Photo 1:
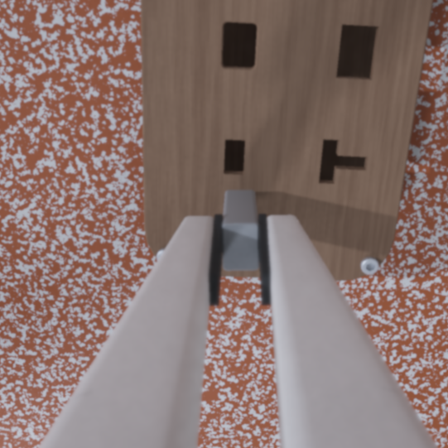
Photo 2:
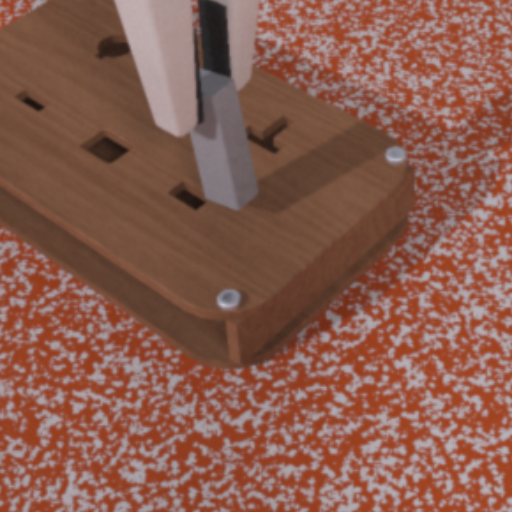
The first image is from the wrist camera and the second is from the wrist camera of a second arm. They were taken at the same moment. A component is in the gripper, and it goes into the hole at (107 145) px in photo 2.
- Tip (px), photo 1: [240, 209]
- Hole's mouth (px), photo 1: [239, 46]
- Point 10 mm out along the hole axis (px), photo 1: [239, 53]
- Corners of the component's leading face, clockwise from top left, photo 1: [225, 189], [254, 189], [255, 228], [225, 228]
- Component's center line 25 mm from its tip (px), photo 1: [240, 242]
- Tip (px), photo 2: [232, 195]
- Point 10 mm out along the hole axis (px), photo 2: [101, 110]
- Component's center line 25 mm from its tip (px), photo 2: [209, 94]
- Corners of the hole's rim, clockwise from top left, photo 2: [79, 145], [104, 127], [134, 145], [109, 163]
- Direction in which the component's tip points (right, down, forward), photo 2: [0.15, 0.88, 0.44]
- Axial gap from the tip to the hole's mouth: 4.9 mm
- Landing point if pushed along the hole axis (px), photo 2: [234, 213]
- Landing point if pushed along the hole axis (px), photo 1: [240, 201]

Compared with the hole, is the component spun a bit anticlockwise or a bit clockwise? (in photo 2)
anticlockwise

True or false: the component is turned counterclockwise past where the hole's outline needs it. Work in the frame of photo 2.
True

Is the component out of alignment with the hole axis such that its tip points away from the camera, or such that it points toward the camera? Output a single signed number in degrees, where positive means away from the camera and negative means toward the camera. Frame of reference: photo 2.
-6

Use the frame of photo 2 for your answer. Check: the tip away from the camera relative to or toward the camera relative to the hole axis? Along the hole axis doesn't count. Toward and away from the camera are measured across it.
Toward

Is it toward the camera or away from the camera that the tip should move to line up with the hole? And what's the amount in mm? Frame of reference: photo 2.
Away, 27.6 mm

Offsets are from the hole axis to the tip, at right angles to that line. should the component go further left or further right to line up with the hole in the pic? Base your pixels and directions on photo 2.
further left

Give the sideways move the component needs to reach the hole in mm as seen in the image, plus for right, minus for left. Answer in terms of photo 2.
-24.8 mm

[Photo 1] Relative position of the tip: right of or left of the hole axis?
Right

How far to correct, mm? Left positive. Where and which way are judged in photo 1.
0.7 mm

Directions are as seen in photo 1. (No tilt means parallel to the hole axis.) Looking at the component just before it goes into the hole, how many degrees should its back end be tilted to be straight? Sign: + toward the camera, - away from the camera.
-8°

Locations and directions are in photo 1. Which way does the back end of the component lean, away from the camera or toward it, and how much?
Toward the camera, 8 degrees.
